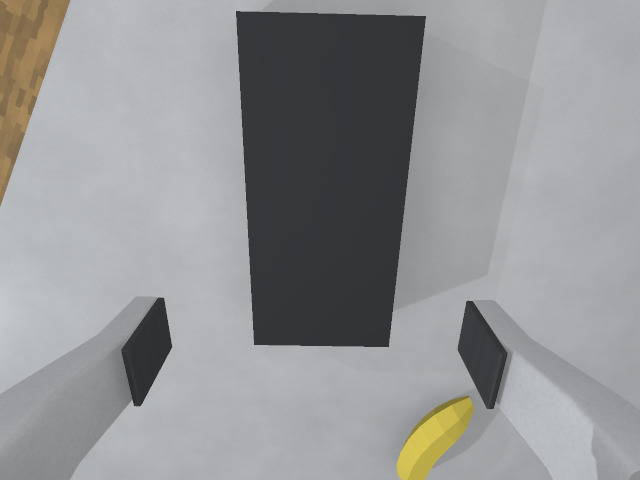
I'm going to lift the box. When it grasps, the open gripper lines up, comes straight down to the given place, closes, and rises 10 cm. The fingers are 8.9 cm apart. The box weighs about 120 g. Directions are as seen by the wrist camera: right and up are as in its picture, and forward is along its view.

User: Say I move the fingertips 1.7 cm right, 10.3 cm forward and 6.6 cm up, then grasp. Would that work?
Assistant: No

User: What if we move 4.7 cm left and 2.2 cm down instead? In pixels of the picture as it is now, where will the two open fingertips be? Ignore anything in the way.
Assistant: [14, 396] and [307, 398]

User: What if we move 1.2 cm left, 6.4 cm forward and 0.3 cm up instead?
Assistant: [195, 286] and [385, 288]

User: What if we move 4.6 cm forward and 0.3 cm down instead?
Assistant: [210, 307] and [422, 309]

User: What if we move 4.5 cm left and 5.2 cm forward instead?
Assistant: [111, 297] and [315, 299]
